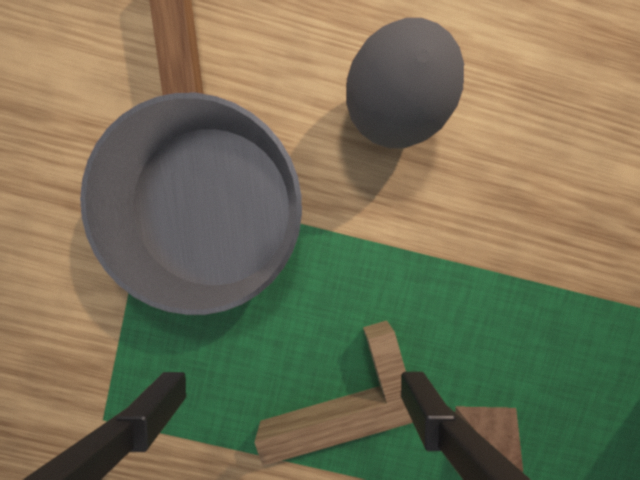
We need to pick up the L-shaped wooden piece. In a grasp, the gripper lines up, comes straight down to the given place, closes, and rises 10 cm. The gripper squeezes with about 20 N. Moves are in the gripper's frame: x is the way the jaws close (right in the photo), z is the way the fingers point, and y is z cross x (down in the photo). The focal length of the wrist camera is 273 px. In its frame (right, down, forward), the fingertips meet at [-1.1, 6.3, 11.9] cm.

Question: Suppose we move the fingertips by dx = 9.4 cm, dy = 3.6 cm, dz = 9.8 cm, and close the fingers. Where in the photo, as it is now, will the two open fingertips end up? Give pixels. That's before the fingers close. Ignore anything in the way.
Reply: [363, 354] and [478, 354]

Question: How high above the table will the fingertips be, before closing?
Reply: 0.8 cm

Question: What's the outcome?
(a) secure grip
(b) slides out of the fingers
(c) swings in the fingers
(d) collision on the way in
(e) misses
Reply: a

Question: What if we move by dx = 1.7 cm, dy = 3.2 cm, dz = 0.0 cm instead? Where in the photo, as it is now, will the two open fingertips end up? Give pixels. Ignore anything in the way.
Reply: [227, 453] and [437, 453]

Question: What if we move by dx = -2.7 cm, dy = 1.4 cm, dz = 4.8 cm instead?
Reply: [180, 360] and [332, 360]

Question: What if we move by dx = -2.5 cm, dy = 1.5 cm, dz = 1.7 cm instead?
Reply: [153, 392] and [339, 392]

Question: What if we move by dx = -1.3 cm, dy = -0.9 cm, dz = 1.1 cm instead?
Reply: [169, 352] and [366, 352]

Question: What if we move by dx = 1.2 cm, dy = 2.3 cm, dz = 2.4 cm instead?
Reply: [233, 400] and [409, 400]

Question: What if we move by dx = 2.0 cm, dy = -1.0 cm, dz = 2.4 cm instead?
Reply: [246, 339] and [425, 340]

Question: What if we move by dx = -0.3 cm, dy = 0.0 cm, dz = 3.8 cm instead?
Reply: [214, 345] and [376, 345]

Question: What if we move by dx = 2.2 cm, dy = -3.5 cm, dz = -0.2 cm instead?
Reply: [234, 308] and [455, 308]
